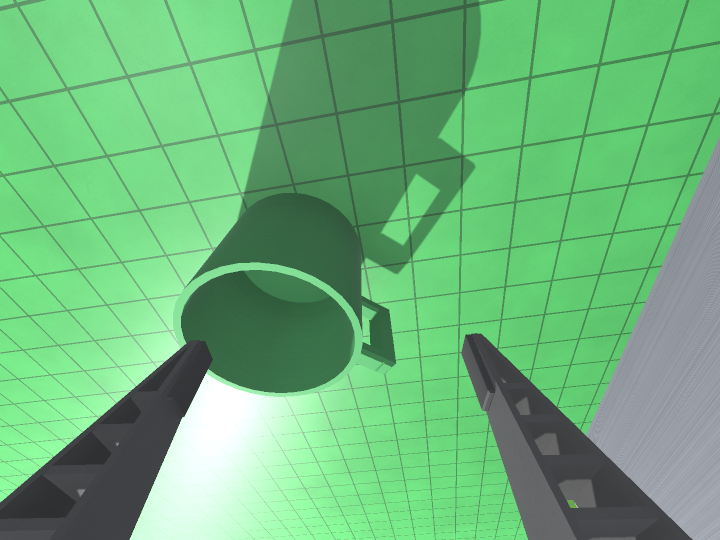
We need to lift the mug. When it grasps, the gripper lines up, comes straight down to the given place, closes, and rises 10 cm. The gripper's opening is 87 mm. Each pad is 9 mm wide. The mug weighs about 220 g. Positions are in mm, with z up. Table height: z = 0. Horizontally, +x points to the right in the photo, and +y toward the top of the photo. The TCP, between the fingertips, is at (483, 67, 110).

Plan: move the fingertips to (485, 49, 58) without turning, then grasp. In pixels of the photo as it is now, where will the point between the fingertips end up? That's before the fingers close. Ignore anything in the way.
(347, 295)

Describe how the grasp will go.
It's held firmly, and lifts cleanly.

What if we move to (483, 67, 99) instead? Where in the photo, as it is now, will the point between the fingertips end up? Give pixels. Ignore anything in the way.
(337, 324)

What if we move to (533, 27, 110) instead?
(460, 413)
